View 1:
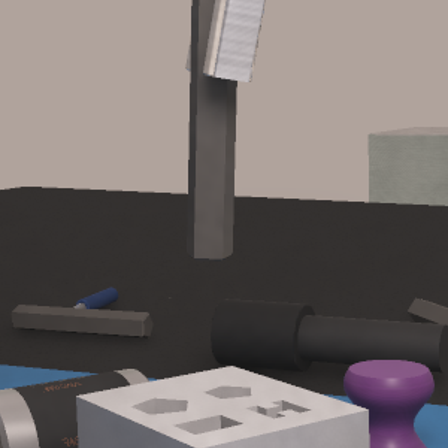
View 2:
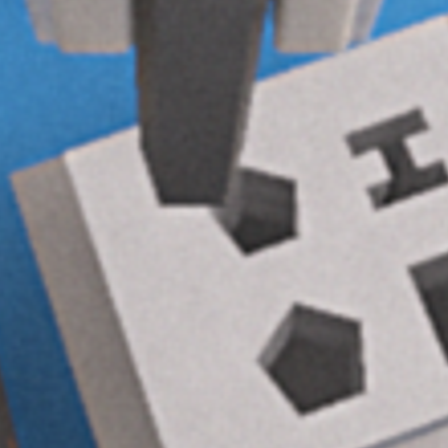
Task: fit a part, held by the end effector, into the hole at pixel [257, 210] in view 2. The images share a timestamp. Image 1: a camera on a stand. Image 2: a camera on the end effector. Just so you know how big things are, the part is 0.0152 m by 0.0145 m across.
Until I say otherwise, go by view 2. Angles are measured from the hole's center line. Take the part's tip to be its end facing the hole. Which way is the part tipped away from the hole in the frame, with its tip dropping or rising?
dropping
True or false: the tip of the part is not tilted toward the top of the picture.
True
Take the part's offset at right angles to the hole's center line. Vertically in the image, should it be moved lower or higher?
Higher
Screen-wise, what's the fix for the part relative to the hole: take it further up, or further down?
Take it further up on the screen.
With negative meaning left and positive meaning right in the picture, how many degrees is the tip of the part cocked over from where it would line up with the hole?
-4°
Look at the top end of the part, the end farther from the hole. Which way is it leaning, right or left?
Right
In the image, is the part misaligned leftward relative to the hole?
Yes
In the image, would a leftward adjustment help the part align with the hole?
No
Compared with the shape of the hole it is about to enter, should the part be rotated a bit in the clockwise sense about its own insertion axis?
No
